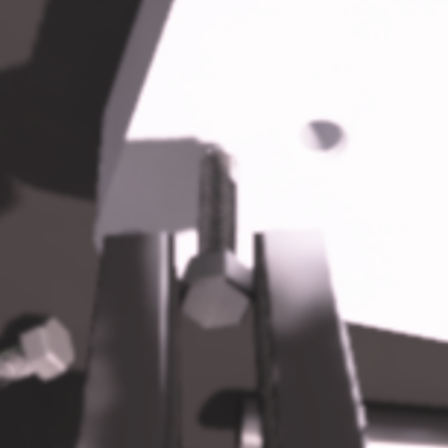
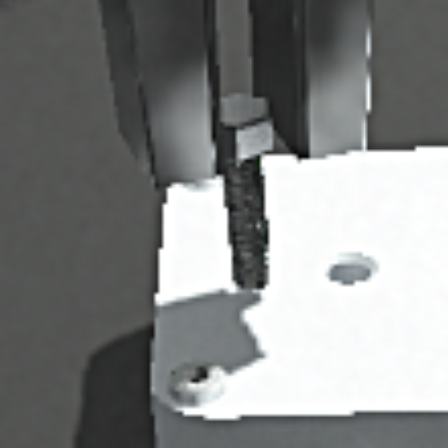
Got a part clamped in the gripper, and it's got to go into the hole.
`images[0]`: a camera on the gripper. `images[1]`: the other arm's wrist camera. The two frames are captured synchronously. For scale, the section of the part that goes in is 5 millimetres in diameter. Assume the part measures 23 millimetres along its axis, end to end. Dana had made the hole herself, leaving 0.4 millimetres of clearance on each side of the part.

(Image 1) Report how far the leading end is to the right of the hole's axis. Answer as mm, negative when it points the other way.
-12.7
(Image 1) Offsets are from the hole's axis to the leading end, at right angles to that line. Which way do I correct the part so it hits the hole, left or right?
right
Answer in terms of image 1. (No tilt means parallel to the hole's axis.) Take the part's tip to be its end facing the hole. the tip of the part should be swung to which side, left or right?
left
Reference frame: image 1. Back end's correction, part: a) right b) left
a
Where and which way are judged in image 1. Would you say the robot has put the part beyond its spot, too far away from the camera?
Yes
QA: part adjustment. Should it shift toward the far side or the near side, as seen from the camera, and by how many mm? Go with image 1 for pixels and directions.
Near side, 0.8 mm
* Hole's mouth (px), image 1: (319, 140)
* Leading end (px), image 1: (219, 161)
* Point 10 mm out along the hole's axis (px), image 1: (326, 198)
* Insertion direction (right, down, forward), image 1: [0.00, -0.53, 0.85]
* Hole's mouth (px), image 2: (348, 268)
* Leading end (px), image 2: (253, 281)
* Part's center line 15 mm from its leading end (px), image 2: (242, 170)
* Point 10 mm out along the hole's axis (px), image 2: (347, 196)
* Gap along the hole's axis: 1.8 mm
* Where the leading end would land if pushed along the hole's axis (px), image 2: (253, 294)
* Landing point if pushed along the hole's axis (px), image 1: (219, 151)
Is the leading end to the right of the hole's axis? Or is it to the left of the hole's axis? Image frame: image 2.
Left
